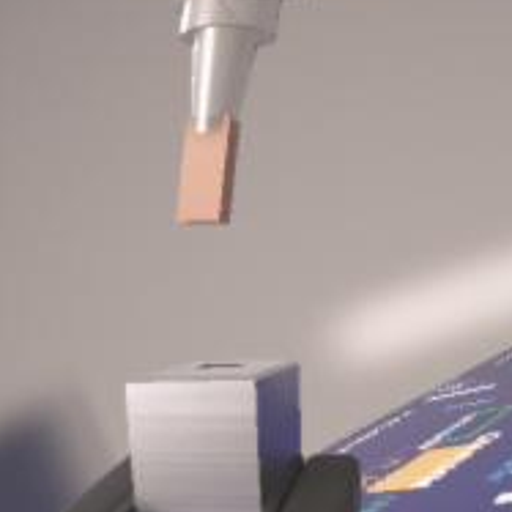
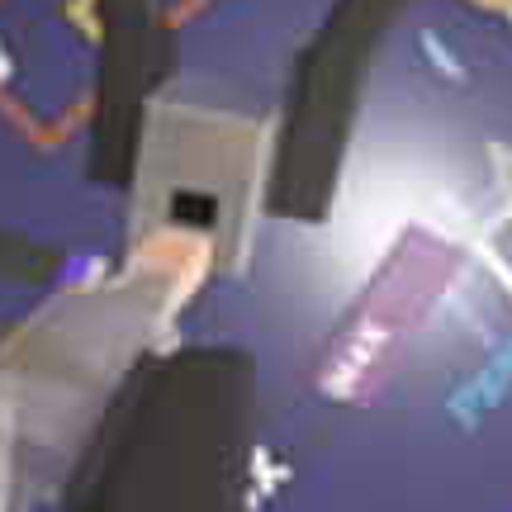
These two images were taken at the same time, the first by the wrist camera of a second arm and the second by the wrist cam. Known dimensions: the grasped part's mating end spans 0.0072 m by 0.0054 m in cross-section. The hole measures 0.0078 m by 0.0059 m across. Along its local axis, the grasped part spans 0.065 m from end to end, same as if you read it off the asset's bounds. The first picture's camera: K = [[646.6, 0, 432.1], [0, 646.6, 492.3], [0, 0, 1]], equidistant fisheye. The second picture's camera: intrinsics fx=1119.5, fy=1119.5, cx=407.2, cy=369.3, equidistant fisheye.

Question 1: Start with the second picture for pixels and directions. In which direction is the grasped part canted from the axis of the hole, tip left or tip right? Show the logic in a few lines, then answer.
Tip at (183, 251)
50 mm back along its center line: (56, 394)
If it were straight, that would be at (92, 403)
The difference has a component of 35.3 px left
At about 9.59 px/mm, that's 35.3 / 9.59 = 3.7 mm
Its rear end leans asin(3.7 / 50) = 4° that way, so its tip points right
So: right
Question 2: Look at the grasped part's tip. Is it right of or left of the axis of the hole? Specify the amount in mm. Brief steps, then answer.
Tip at (183, 251), hole at (193, 208)
Gap along the axis ≈ 23.4 mm
Pushed straight in, it lands at (210, 207)
Its miss has a component of 16.3 px right
Scale that way ≈ 6.17 px/mm
Offset = 16.3 / 6.17 = 2.6 mm
So: right, 2.6 mm
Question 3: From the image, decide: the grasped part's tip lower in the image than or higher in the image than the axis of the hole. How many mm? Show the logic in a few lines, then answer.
Tip at (183, 251), hole at (193, 208)
Gap along the axis ≈ 23.4 mm
Pushed straight in, it lands at (210, 207)
Its miss has a component of 1.0 px up in the image
Scale that way ≈ 6.07 px/mm
Offset = 1.0 / 6.07 = 0.2 mm
So: higher, 0.2 mm
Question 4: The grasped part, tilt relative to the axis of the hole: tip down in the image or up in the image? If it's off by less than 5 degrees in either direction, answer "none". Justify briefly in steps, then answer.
Tip at (183, 251)
50 mm back along its center line: (56, 394)
If it were straight, that would be at (92, 403)
The difference has a component of 8.3 px up in the image
At about 9.31 px/mm, that's 8.3 / 9.31 = 0.9 mm
Its rear end leans asin(0.9 / 50) = 1° that way, so its tip points down in the image
So: none
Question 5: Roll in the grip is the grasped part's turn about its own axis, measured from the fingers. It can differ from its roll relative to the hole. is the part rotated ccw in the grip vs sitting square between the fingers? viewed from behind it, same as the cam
no
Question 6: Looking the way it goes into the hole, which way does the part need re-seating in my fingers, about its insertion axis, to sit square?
Counterclockwise
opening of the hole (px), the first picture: (220, 365)
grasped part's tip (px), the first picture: (203, 222)
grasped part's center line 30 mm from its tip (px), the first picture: (224, 50)
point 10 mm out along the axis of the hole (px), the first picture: (219, 304)
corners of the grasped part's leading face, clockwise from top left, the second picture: (161, 227), (210, 238), (204, 274), (155, 263)
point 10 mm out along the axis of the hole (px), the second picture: (182, 226)
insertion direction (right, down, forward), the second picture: [0.00, -0.40, 0.92]
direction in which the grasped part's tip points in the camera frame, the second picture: [0.07, -0.38, 0.92]
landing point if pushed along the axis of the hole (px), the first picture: (204, 366)
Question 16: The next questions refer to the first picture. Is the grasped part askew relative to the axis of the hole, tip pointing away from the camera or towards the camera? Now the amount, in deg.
away, 2 degrees
